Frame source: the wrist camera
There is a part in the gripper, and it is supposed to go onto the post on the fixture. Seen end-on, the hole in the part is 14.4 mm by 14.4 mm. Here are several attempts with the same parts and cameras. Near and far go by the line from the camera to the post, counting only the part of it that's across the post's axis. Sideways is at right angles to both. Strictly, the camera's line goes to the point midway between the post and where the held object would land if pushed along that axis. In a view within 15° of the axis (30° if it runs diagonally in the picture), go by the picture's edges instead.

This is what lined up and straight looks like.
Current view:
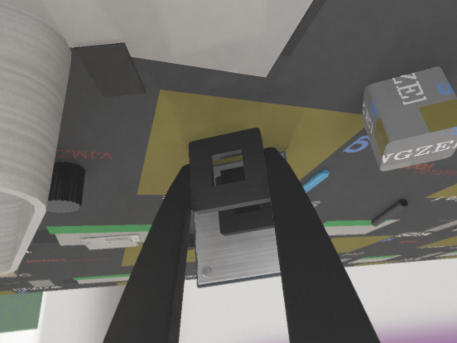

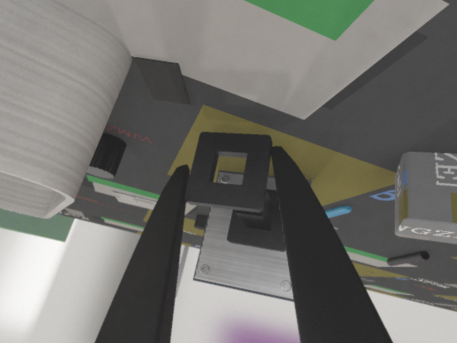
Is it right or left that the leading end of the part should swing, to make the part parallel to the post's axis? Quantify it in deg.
0 degrees
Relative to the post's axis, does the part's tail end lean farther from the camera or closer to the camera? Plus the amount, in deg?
0 degrees
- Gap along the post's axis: 23.2 mm

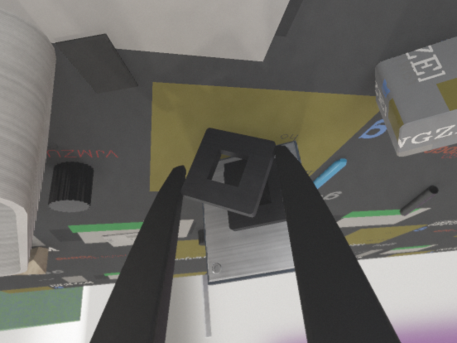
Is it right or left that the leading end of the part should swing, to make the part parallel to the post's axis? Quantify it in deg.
Right, 5 degrees
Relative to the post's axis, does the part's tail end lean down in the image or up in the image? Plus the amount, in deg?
Up, 1 degree
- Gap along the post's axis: 3.0 mm

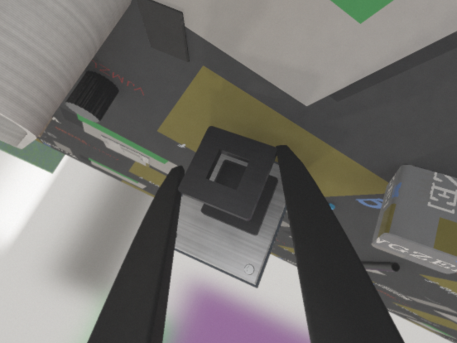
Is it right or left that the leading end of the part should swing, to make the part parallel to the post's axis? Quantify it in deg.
0 degrees
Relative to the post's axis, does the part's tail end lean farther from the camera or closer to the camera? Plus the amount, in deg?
0 degrees
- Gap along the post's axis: 8.5 mm

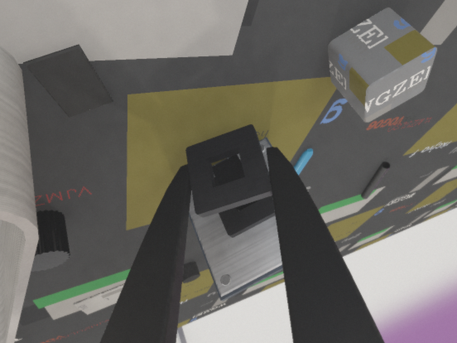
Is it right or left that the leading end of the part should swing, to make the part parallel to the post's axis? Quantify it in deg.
Left, 3 degrees
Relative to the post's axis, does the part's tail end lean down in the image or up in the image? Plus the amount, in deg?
Up, 1 degree
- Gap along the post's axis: 1.2 mm

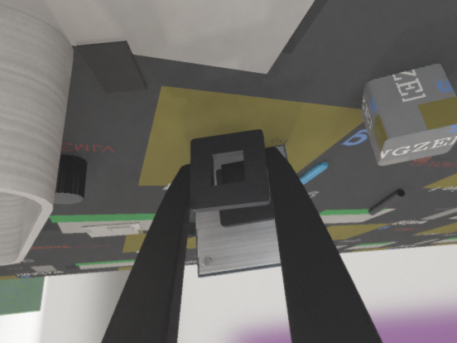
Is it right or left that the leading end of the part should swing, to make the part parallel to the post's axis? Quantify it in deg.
Right, 1 degree
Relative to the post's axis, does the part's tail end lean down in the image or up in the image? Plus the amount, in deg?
Up, 2 degrees
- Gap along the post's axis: 11.8 mm

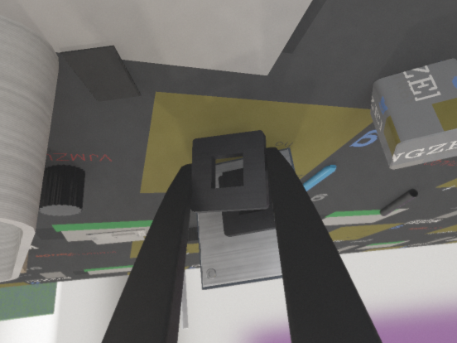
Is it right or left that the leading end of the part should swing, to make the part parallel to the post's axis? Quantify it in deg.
Left, 3 degrees
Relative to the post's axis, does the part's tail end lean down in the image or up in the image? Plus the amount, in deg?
Down, 6 degrees
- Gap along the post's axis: 4.8 mm

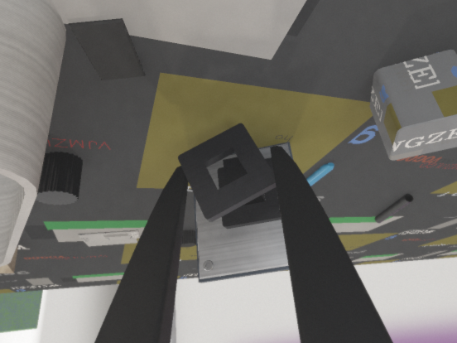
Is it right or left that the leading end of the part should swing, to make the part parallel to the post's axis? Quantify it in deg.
Right, 2 degrees
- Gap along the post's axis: 3.0 mm
